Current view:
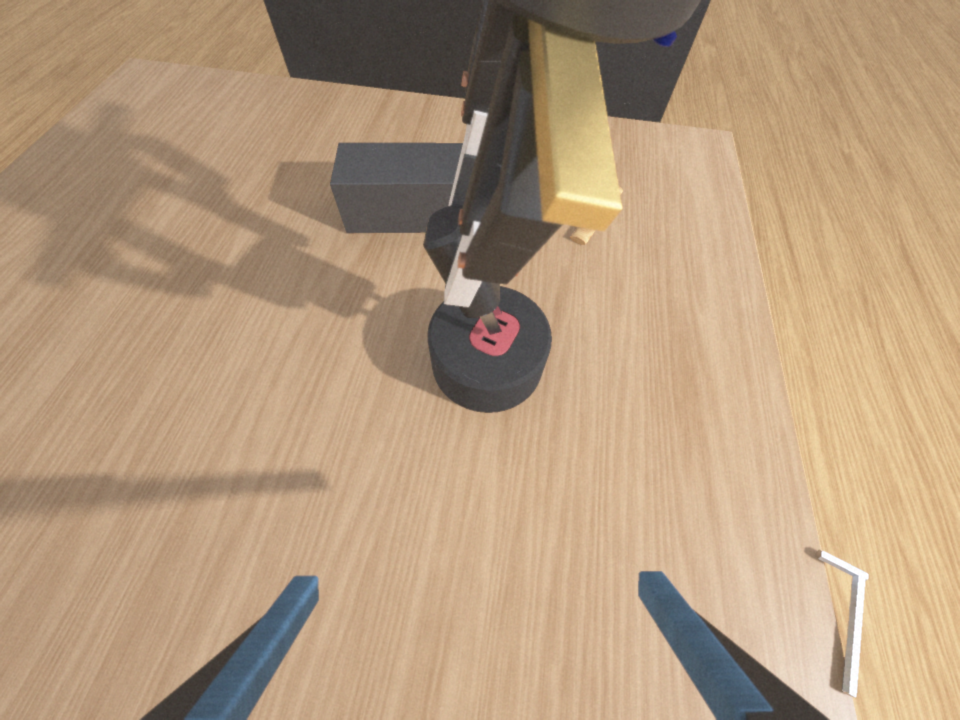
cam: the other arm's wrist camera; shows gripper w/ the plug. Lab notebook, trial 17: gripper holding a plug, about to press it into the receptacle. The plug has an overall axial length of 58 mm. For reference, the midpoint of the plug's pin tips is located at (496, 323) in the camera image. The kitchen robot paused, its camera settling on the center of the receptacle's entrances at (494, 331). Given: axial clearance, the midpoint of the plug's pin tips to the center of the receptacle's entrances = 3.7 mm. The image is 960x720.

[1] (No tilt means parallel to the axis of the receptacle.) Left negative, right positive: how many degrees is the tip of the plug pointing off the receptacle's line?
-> 25.4°

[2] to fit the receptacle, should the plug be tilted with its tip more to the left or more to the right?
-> left

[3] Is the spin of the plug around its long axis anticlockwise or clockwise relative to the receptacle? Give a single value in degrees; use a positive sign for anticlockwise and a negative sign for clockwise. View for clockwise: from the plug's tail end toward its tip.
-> 28.5

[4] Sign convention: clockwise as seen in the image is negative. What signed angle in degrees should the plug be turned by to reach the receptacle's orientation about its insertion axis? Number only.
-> -28.5

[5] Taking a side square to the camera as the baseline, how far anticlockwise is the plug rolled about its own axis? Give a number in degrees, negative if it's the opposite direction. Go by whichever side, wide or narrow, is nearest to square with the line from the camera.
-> -18.4

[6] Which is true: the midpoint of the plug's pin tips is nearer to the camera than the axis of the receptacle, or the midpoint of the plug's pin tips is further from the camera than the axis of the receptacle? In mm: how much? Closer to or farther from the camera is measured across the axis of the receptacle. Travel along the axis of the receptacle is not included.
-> 2 mm further

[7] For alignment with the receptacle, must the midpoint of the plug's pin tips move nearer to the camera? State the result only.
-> Yes

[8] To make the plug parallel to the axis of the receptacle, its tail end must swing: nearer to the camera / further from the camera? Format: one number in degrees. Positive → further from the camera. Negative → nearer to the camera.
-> -11.2

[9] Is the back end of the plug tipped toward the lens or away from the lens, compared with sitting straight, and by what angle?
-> Away from the lens, 11.2°

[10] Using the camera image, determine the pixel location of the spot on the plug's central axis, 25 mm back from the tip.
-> (476, 285)

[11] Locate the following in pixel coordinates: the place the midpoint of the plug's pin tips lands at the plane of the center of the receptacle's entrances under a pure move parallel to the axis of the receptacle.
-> (495, 327)
